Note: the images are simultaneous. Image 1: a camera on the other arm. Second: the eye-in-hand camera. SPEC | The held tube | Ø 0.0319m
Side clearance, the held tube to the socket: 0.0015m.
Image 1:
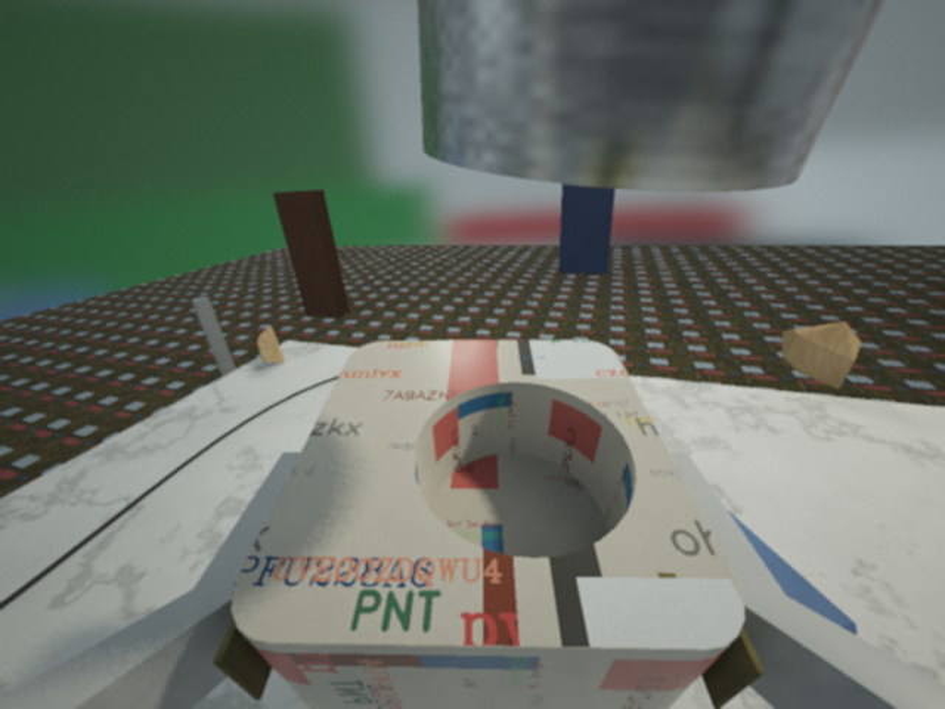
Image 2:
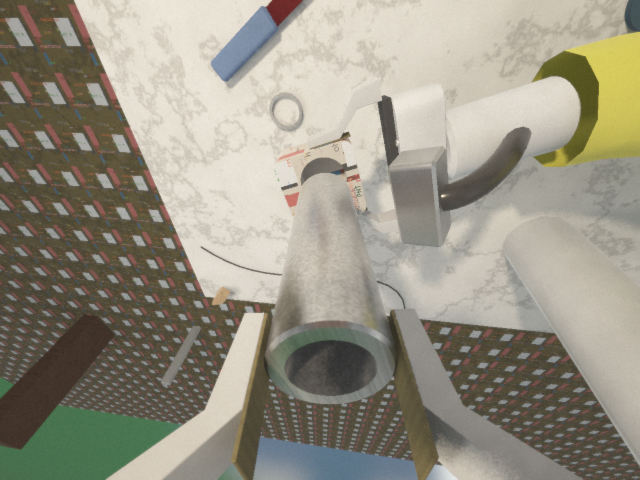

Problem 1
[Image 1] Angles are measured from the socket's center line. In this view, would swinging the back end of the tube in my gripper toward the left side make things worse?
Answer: No

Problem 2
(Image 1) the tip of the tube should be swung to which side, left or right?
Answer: right

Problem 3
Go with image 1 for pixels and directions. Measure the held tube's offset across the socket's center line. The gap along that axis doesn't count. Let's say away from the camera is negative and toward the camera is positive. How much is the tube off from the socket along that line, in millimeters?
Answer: +1 mm

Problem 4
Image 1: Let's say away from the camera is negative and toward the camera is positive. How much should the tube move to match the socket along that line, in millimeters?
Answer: -1 mm
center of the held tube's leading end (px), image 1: (593, 153)
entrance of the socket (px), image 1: (521, 449)
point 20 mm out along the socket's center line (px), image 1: (529, 345)
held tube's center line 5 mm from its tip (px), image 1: (606, 88)
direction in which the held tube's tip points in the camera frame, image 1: [-0.03, 0.82, 0.58]
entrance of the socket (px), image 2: (323, 180)
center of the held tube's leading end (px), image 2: (325, 199)
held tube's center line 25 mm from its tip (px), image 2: (325, 217)
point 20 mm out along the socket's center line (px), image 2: (324, 191)
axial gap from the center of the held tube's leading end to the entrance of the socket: 43 mm
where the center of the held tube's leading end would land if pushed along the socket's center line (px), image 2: (324, 174)
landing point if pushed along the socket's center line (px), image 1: (549, 457)

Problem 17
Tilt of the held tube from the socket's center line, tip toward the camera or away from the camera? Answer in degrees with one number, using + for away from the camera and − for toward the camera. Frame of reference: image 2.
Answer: +3
